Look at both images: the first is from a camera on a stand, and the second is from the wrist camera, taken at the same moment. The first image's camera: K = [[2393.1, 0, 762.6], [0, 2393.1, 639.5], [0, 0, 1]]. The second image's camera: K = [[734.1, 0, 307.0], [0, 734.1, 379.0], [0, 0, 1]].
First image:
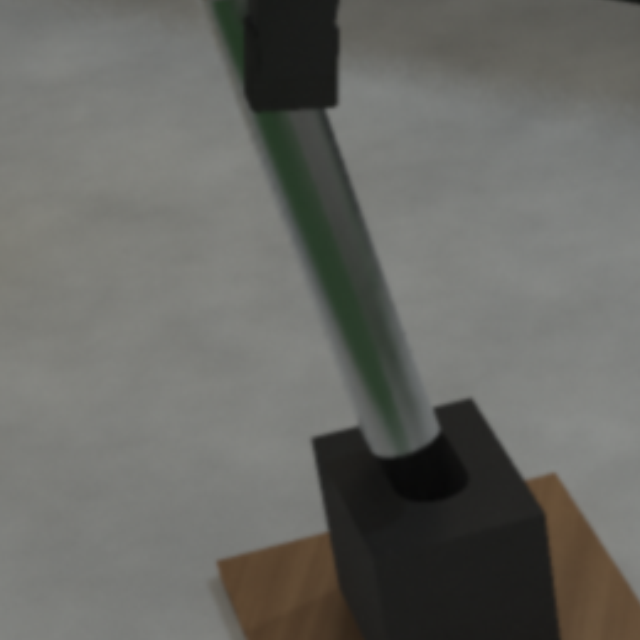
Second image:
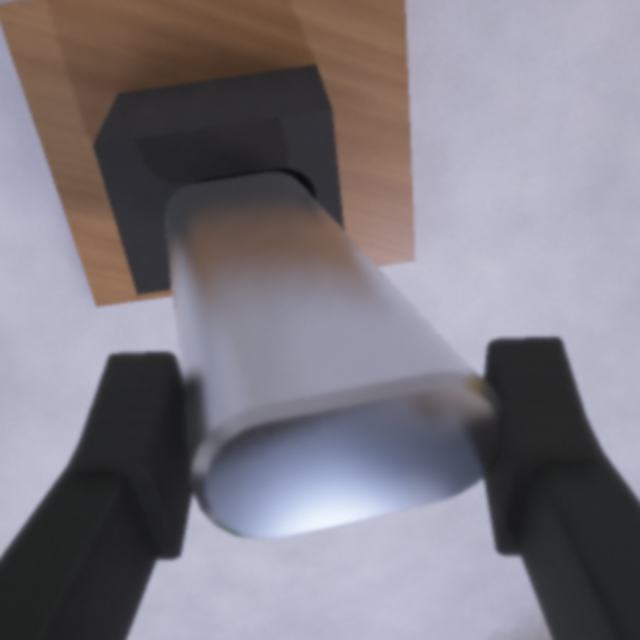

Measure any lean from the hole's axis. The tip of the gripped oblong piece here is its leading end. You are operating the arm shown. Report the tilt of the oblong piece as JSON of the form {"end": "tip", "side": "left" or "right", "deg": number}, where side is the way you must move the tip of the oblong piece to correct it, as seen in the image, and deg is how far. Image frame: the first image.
{"end": "tip", "side": "left", "deg": 10}
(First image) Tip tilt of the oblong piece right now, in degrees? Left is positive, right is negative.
-10°
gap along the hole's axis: 11.7 mm
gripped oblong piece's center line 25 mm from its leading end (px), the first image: x=362, y=330
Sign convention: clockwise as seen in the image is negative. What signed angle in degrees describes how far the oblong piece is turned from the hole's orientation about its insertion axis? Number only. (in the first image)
-2
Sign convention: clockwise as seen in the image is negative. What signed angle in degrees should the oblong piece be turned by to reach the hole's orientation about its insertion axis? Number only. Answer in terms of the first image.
2
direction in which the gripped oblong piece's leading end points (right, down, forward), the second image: [-0.20, -0.43, 0.88]
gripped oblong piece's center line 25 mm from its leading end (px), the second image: x=250, y=241
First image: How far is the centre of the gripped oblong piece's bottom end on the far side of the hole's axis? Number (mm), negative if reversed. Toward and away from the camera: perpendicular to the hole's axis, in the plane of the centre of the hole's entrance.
-2.9
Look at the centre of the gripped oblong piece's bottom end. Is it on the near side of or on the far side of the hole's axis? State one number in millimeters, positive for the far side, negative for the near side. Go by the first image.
-2.9
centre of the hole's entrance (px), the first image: x=421, y=463
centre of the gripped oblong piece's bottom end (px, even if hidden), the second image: x=236, y=212
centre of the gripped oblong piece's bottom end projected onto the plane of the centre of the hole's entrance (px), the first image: x=406, y=472
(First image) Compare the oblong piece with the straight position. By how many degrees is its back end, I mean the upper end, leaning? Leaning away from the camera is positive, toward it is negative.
+7°
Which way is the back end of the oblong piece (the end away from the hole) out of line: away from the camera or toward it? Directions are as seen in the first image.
Away from the camera
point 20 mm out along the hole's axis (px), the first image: x=409, y=388
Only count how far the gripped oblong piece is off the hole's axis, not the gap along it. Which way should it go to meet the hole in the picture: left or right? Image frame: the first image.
Right
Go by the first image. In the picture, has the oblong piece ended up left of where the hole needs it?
Yes
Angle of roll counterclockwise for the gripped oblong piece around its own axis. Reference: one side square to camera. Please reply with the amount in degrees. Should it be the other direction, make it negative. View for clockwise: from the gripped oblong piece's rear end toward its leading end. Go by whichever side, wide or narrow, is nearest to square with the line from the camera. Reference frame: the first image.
4
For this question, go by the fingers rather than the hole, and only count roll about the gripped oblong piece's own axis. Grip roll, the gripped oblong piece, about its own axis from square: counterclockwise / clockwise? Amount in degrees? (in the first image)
2° counterclockwise
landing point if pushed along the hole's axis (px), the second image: x=236, y=192
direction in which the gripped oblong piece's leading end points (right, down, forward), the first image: [0.24, 0.82, 0.52]
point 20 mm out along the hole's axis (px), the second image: x=249, y=243
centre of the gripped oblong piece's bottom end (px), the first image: x=399, y=429
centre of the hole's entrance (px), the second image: x=248, y=207
